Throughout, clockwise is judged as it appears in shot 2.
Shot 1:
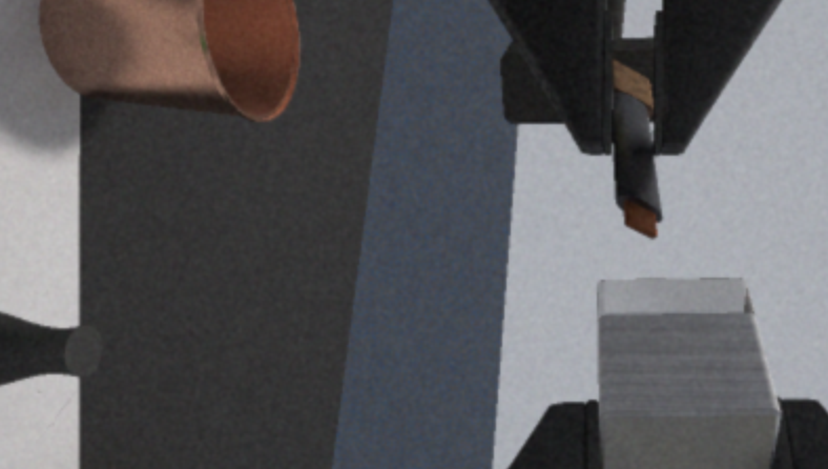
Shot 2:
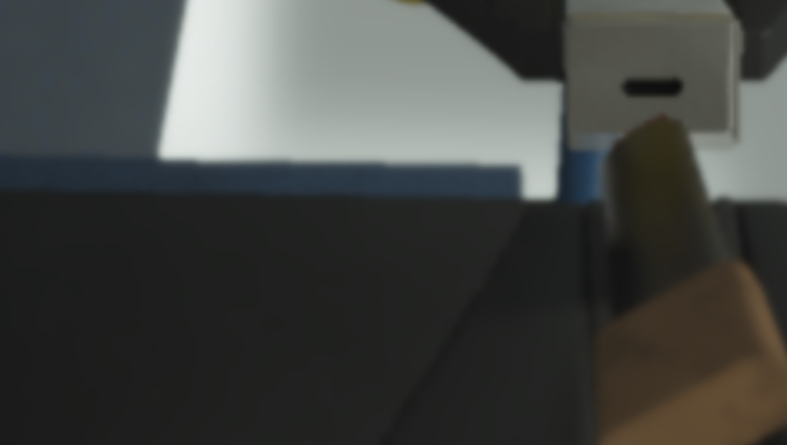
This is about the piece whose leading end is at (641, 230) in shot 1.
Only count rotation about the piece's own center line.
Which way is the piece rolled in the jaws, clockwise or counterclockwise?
Counterclockwise
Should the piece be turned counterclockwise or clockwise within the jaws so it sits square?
Clockwise
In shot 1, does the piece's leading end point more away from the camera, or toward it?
Toward
